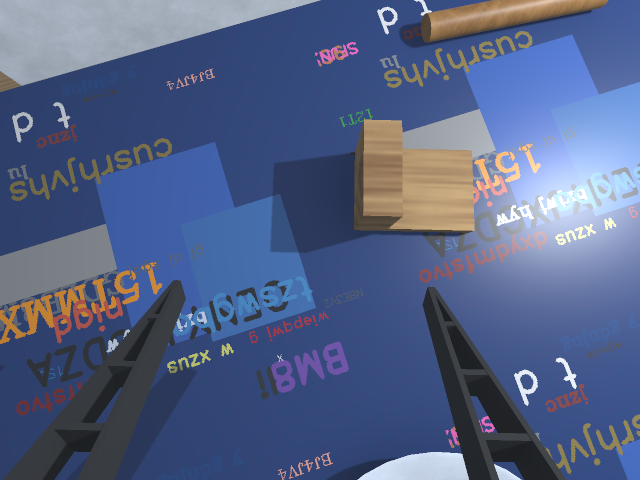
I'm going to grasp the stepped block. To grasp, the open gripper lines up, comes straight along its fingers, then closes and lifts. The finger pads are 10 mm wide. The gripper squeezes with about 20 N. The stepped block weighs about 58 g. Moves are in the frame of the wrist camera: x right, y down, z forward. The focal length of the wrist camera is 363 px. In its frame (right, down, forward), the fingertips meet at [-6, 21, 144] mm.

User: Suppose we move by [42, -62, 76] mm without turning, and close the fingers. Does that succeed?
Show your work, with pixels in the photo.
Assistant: Open fingertips: [300, 170] and [458, 175]
Their height above the table: 38 mm
Way in: clear.
The fingers overlap it by 24 mm from their tips.
Width at the pads: 21 mm
Once gripped, the pads press on it head-on.
Weight: about 58 g
Center of mass: [394, 184]
The pads can hold that.
Answer: Yes
